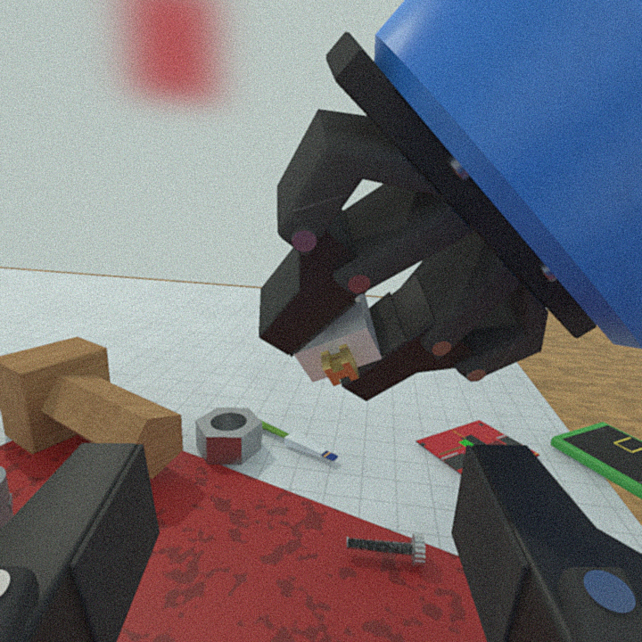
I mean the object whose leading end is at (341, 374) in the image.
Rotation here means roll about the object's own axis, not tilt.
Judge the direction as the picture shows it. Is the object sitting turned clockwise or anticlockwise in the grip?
Clockwise
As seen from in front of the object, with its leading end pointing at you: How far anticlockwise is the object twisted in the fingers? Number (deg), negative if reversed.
-23
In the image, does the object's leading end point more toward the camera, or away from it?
Toward
